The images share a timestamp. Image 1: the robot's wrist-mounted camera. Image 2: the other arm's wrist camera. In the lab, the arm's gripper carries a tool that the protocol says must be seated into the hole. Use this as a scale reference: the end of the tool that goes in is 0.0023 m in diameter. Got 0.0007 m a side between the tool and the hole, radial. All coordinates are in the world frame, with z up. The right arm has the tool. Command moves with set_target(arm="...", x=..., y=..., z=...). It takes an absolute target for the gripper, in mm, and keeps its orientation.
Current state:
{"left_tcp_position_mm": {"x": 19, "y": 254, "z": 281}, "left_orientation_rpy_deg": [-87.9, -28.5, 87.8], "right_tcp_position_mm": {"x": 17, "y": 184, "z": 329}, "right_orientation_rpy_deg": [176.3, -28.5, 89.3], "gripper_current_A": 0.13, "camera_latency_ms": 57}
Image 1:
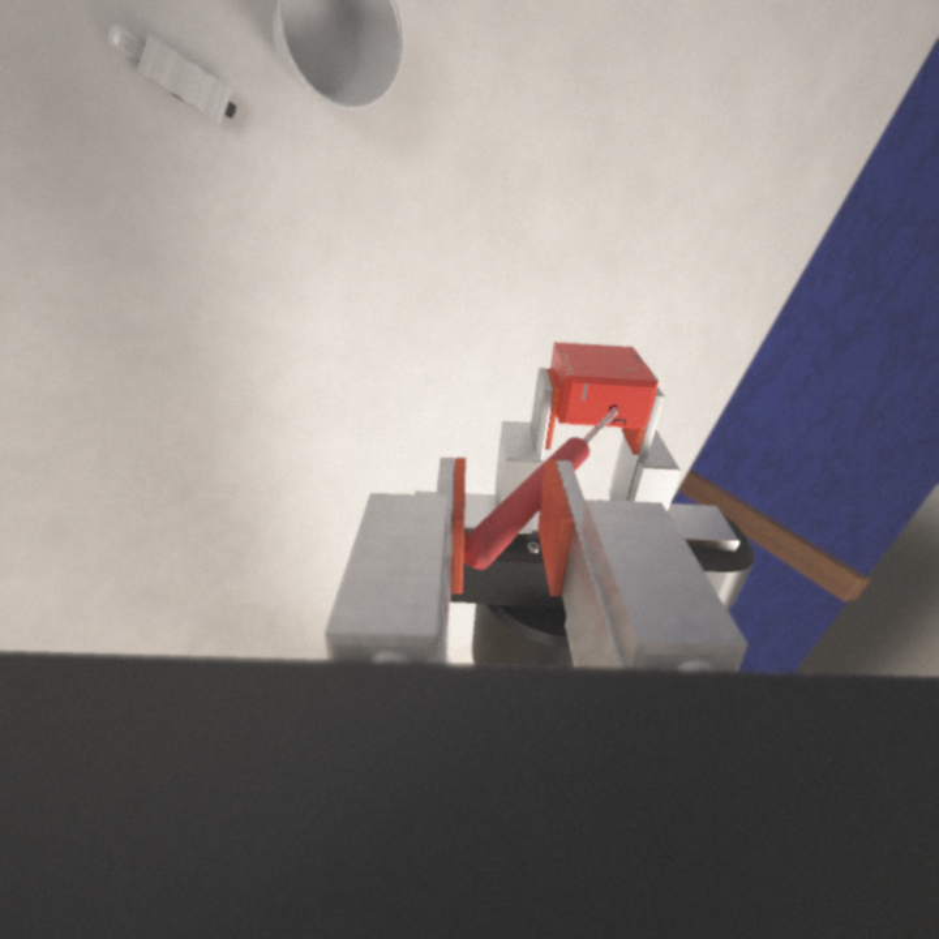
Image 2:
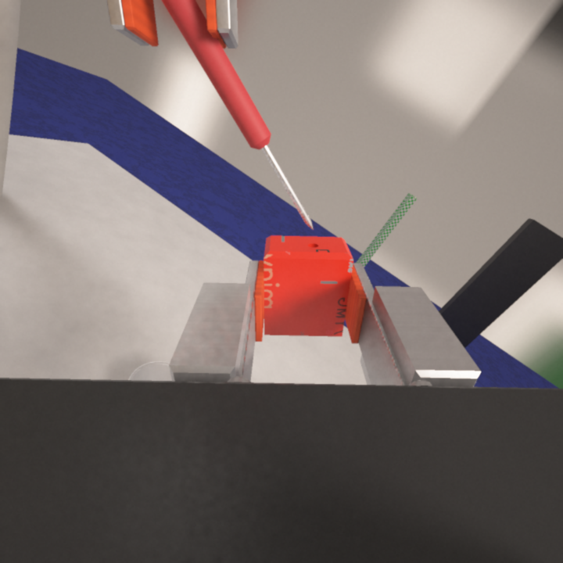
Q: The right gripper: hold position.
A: set_target(arm="right", x=17, y=184, z=329)
